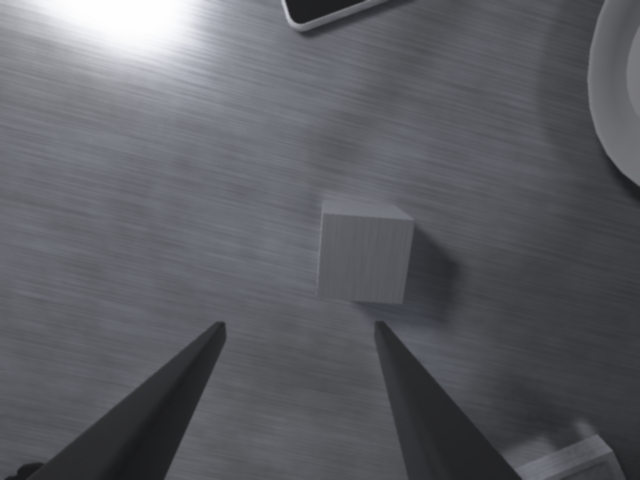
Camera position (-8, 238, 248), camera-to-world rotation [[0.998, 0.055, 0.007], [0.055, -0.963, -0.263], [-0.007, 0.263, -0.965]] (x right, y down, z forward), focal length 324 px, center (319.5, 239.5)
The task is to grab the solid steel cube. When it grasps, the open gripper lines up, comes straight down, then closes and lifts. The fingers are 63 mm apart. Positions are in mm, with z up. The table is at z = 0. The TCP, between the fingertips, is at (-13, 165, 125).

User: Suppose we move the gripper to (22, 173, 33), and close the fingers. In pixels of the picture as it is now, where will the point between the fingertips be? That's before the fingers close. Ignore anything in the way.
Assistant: (360, 250)

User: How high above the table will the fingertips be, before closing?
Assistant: 33 mm

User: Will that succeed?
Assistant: Yes.
